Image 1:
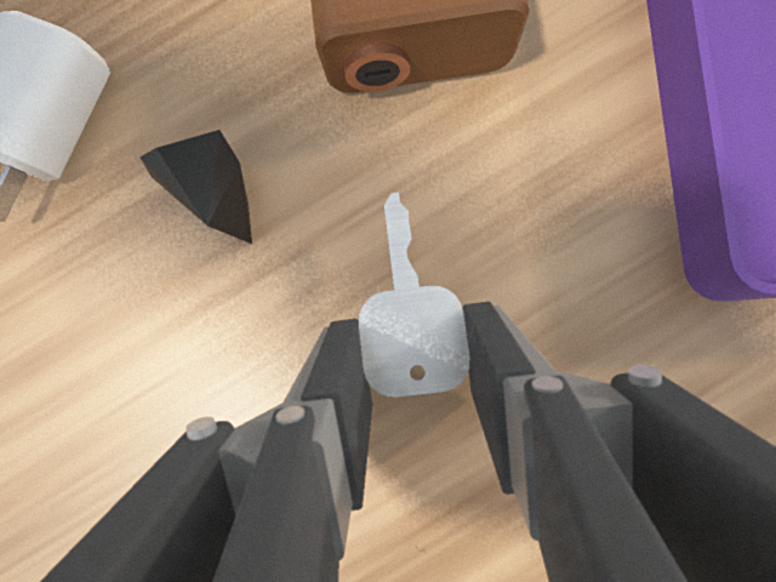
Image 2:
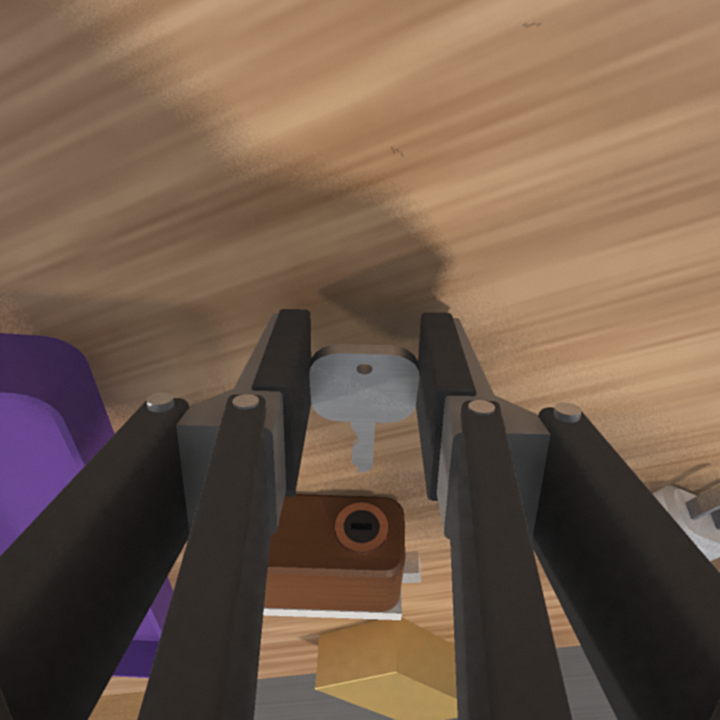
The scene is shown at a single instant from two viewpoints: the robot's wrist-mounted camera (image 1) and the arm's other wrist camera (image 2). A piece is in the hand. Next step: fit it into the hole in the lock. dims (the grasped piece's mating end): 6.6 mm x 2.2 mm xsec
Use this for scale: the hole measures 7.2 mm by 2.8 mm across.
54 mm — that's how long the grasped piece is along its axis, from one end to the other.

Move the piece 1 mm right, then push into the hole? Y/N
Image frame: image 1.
No. That move goes the wrong way. Shift the piece 1 mm left. Then guide it straight in.
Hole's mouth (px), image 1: (377, 73)
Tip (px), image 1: (395, 194)
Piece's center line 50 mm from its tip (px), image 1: (418, 379)
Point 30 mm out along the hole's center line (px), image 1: (390, 176)
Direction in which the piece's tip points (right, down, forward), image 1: [-0.12, -0.99, 0.12]
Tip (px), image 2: (361, 469)
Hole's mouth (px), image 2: (361, 526)
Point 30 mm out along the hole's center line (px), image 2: (362, 479)
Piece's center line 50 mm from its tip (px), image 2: (364, 359)
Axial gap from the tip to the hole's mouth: 35 mm
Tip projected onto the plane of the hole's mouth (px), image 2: (360, 524)
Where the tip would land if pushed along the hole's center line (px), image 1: (379, 74)
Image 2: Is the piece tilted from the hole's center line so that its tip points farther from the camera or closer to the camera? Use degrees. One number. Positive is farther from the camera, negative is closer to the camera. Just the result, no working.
0
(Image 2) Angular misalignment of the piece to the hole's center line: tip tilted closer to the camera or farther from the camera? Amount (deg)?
0°
